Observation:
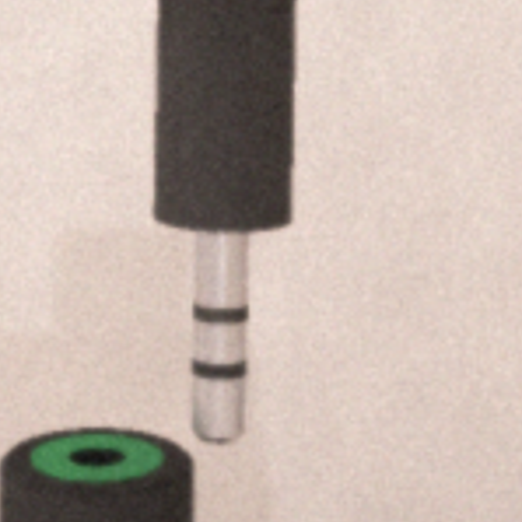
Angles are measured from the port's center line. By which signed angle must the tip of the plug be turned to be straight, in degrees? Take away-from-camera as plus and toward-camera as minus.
+2°

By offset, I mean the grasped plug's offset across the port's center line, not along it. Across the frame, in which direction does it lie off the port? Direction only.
right

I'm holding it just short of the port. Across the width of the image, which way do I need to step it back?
To the left.
